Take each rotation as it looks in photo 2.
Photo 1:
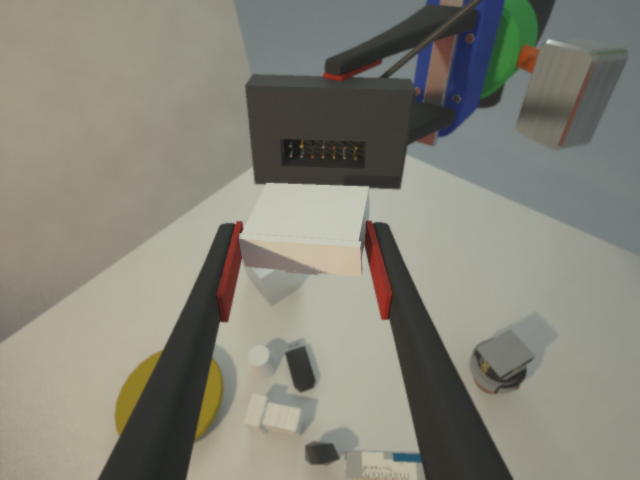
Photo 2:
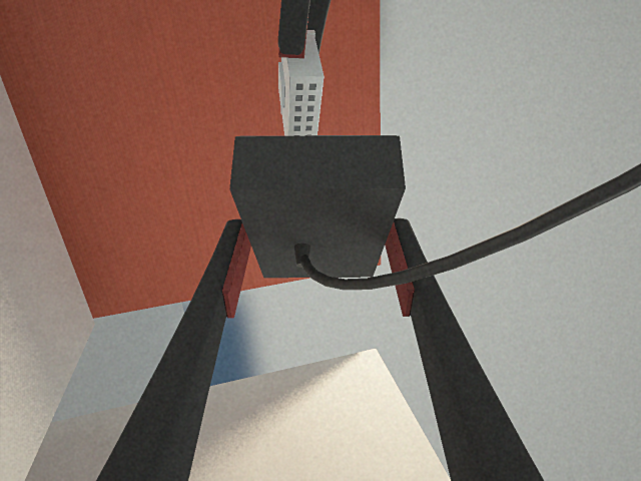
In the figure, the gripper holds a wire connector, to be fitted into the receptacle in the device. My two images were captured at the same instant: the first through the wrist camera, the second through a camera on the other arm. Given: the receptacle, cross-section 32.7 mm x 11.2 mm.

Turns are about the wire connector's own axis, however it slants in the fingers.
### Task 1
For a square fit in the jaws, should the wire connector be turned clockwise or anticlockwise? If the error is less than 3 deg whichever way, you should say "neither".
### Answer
Anticlockwise
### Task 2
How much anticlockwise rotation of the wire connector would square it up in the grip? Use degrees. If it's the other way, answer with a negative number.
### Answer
+7
